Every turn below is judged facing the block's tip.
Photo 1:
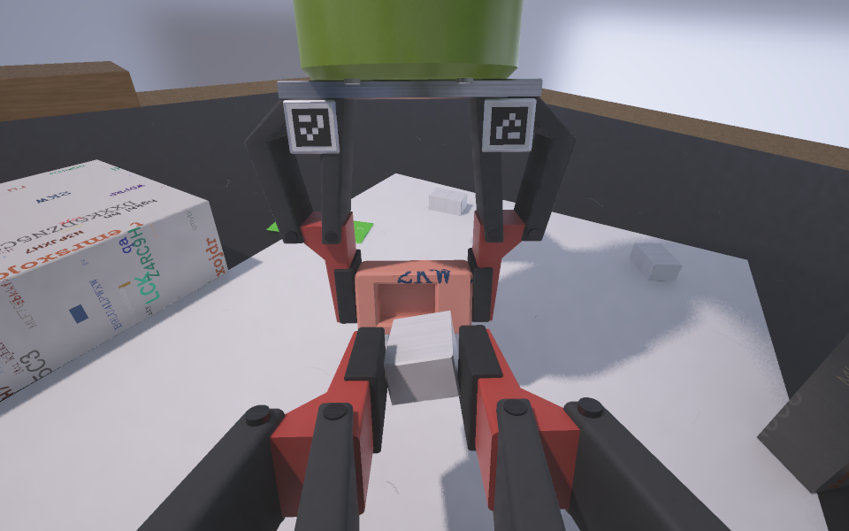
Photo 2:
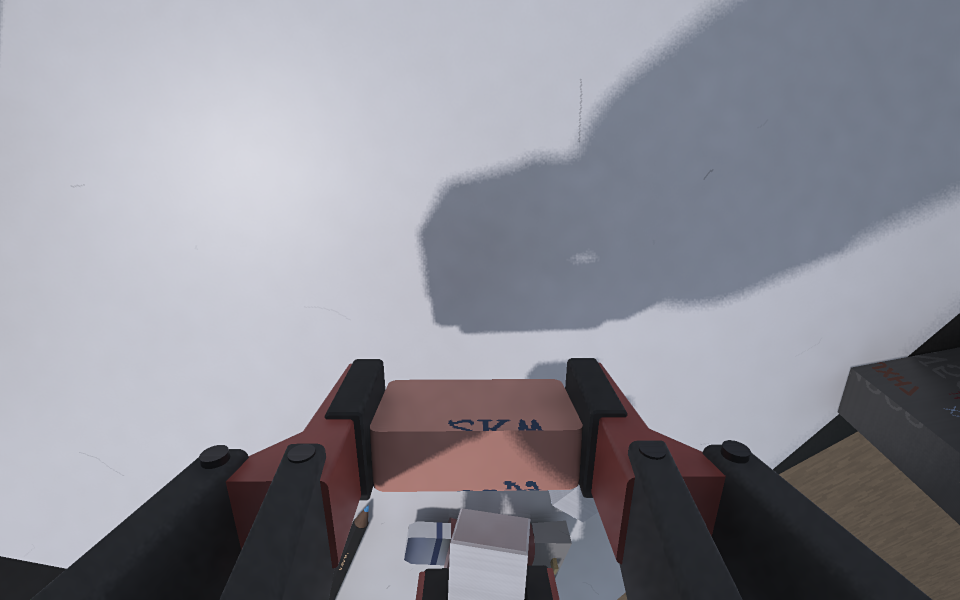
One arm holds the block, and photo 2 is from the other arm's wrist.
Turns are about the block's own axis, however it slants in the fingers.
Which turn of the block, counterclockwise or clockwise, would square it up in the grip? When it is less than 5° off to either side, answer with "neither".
counterclockwise

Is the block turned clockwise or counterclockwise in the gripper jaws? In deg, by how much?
10.2° clockwise
